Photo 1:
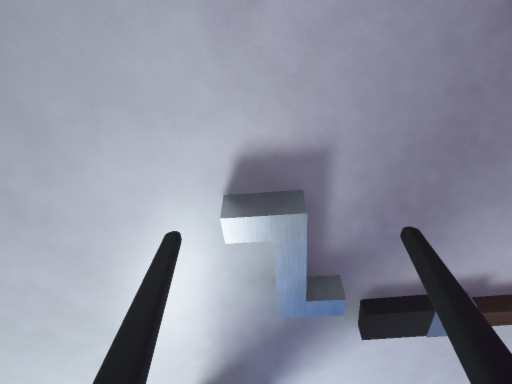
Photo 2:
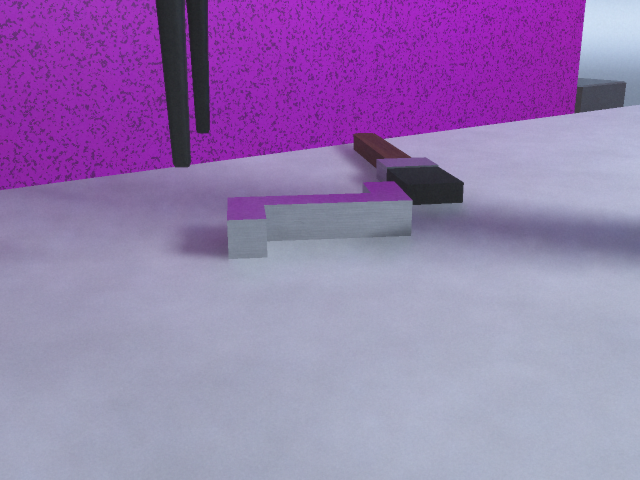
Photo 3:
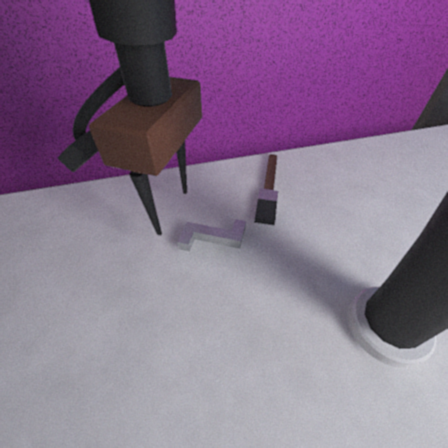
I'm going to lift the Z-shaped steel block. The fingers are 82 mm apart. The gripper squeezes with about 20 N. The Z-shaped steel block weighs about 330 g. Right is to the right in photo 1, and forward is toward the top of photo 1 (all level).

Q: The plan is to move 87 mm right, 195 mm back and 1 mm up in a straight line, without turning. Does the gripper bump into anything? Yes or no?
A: No
